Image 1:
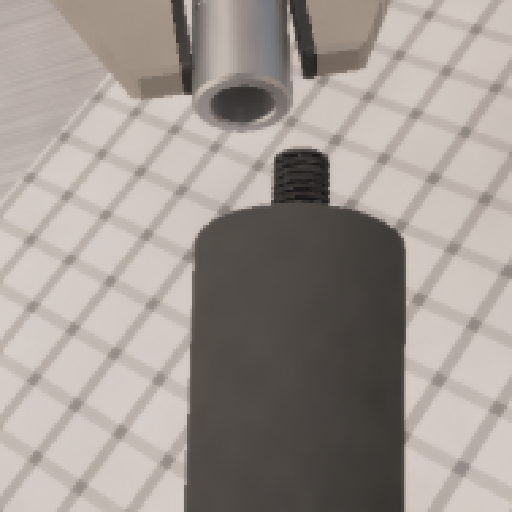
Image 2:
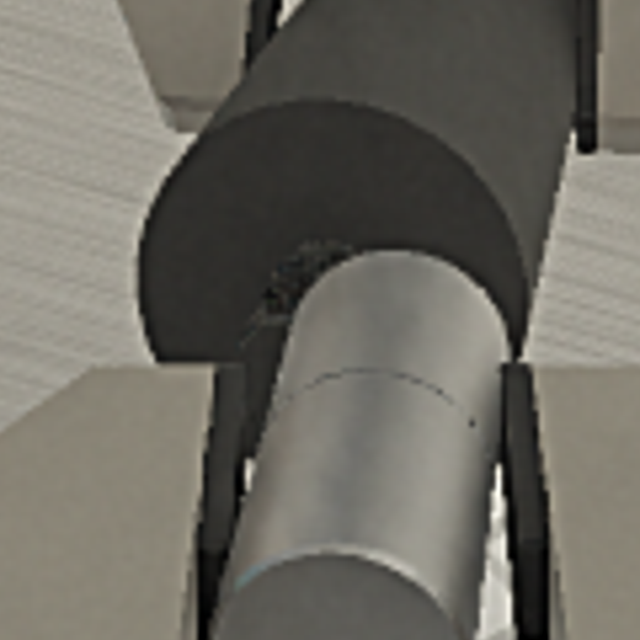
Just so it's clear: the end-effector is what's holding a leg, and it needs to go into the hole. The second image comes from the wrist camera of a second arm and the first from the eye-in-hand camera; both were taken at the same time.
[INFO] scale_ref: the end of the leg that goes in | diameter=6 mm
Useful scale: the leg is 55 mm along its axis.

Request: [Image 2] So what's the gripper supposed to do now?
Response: Tilt the leg's tail end 5° left and 3° toward the camera, pivoting on its tip. Move the leg 4.7 mm right and 5.2 mm toward the camera. Then push it straight in.
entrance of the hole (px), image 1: (242, 106)
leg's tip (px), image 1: (301, 160)
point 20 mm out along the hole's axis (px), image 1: (248, 283)
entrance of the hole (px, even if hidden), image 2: (399, 348)
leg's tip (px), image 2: (290, 377)
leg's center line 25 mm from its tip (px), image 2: (379, 186)
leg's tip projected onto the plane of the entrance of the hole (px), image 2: (277, 423)
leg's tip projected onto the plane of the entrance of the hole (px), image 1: (299, 126)

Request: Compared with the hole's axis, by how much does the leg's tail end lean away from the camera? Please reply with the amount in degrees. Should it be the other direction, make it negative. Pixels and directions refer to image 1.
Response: 4

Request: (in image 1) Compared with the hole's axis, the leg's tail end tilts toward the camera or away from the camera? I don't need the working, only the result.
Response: away
